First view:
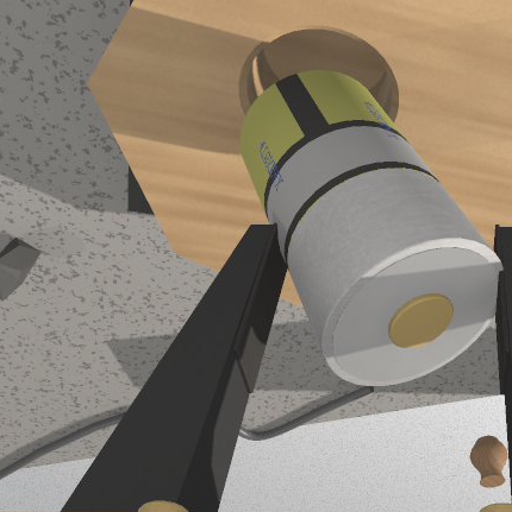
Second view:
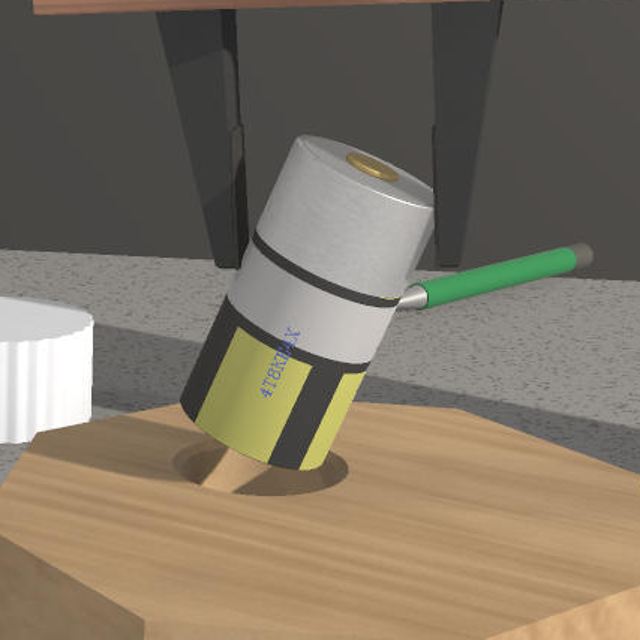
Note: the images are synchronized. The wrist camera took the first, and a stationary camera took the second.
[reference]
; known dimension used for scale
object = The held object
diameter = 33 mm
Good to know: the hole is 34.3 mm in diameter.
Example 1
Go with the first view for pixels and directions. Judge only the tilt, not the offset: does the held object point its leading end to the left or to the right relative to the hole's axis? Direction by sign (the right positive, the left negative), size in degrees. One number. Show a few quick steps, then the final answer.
Leading end at [312, 134]
50 mm back along its center line: [394, 275]
If it were straight, that would be at [289, 298]
The difference has a component of 100.9 px to the right
At about 5.79 px/mm, that's 100.9 / 5.79 = 17.4 mm
Its back end leans asin(17.4 / 50) = 20° that way, so its leading end points to the left
Answer: -20

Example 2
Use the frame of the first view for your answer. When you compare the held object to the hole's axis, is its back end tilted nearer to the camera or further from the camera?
nearer

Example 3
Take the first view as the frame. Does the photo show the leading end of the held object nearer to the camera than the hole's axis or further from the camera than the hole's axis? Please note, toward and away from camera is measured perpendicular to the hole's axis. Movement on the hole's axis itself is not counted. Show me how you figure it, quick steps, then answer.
The first view: leading end at [312, 134], hole at [320, 99]
The second view: leading end at [251, 429], hole at [260, 464]
Let g be the gap along the axis, d the offset away from the first view's camera, and s the offset to the right in the first view
s ≈ -0.5 mm
In the first view it looks 8.5 mm out along the axis: 0.52 g + 0.85 d = 8.5
In the second view it looks 7.3 mm out along the axis: 0.94 g - 0.3 d - 0.13 s = 7.3
Solving: g = 9.1 mm, d = 4.4 mm
Answer: further
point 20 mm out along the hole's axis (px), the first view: [313, 147]
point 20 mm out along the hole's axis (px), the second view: [264, 374]
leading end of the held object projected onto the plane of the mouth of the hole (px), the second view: [249, 470]
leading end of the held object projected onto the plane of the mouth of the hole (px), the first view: [315, 113]
